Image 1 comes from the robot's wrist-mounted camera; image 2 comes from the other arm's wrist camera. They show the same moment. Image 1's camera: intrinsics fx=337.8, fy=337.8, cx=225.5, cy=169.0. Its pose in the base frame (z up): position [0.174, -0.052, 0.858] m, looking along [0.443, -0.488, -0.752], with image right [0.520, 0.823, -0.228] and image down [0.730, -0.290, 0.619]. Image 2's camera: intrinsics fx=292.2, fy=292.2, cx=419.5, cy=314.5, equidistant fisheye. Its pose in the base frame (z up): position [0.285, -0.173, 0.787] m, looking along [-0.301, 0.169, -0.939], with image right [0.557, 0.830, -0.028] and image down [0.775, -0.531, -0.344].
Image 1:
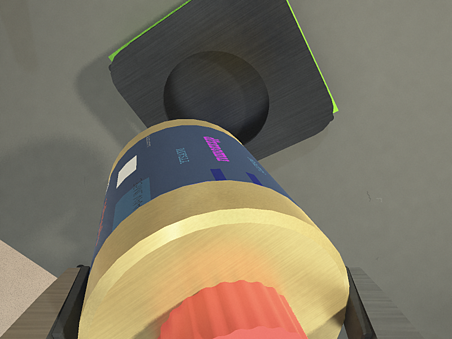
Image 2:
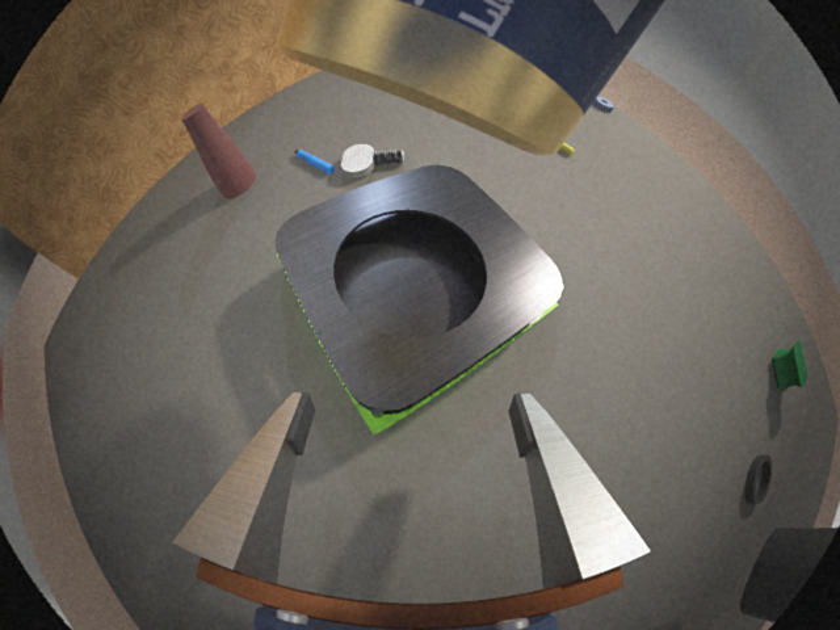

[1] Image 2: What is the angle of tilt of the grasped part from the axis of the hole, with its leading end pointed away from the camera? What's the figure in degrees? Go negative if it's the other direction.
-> -15
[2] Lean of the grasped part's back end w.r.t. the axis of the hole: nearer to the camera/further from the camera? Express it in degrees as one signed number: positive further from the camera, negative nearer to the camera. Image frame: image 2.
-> 15
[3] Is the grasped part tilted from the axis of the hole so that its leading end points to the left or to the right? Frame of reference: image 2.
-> Left
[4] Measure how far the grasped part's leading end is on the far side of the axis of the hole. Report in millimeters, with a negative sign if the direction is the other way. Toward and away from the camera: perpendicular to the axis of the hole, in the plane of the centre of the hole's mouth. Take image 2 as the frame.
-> -6
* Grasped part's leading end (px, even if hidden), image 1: (184, 188)
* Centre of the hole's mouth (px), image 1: (215, 105)
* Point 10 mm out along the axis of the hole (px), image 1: (213, 112)
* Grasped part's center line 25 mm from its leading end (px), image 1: (192, 217)
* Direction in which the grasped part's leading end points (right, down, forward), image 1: [-0.23, -0.37, 0.90]
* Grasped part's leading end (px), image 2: (421, 85)
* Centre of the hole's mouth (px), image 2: (411, 264)
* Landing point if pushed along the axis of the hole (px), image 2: (400, 275)
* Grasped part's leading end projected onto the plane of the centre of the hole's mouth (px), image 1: (208, 113)
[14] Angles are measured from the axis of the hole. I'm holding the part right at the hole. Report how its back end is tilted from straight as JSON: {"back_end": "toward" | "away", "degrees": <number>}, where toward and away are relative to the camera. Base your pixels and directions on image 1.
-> {"back_end": "toward", "degrees": 17}
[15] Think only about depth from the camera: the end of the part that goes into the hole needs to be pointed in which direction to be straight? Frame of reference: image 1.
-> Toward the camera
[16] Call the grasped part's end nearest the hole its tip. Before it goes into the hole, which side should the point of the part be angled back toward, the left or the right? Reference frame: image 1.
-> It should be angled back toward the right.
